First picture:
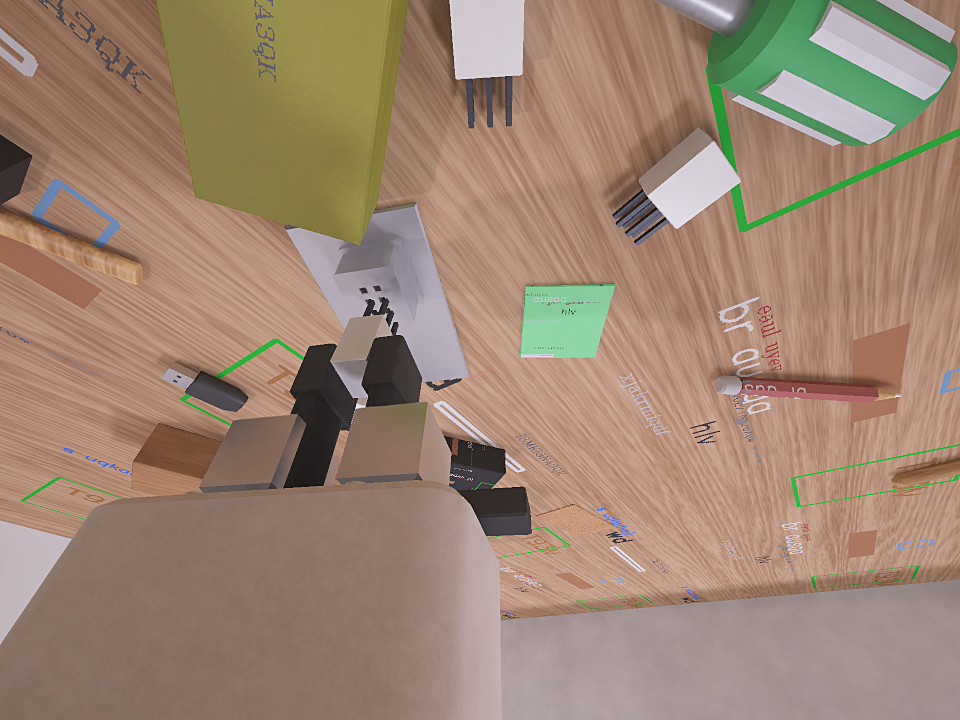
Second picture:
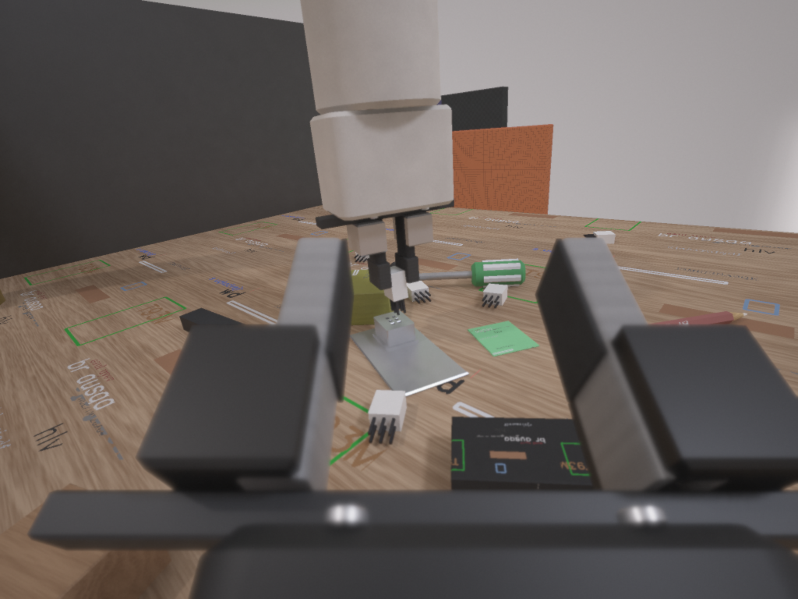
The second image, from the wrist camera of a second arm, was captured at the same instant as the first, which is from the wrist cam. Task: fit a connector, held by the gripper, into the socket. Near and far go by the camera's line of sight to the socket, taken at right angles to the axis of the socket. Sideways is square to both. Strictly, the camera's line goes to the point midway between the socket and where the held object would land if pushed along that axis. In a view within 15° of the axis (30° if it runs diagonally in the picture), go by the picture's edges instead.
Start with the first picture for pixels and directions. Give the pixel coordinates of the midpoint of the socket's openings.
x=375, y=301
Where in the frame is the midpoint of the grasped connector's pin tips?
x=384, y=313
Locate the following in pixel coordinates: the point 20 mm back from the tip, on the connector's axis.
x=369, y=352
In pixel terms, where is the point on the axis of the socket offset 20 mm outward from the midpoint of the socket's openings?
x=363, y=340
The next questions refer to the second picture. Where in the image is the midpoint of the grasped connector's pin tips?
x=398, y=311
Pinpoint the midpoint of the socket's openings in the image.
x=393, y=320
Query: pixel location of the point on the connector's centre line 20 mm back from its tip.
x=394, y=285
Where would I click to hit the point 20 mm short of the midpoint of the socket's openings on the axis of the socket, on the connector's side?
x=391, y=294
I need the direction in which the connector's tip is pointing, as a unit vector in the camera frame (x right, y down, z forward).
[0.14, 0.92, 0.36]
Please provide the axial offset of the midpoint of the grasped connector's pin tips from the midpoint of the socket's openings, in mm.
6
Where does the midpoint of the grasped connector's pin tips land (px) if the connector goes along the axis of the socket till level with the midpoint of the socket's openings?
x=399, y=319
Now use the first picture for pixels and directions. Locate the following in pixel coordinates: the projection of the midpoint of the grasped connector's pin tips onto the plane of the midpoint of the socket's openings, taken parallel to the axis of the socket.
x=387, y=302
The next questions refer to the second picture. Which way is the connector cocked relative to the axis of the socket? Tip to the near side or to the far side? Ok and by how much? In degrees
2° to the near side
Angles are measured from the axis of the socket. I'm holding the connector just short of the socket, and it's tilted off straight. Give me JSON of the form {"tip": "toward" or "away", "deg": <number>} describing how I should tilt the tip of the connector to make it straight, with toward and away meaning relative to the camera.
{"tip": "away", "deg": 2}
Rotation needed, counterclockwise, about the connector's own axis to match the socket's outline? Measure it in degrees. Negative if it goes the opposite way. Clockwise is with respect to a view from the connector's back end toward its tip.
0
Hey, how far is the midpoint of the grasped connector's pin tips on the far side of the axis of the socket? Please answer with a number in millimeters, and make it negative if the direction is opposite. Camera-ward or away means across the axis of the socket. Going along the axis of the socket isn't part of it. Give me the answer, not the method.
1
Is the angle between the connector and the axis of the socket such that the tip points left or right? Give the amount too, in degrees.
3° right
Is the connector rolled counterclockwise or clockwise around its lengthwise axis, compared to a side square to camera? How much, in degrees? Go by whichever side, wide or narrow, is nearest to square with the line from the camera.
Can't tell exactly from this view: somewhere between 3° clockwise and 27° counterclockwise. I'd look again from closer, or from another side.
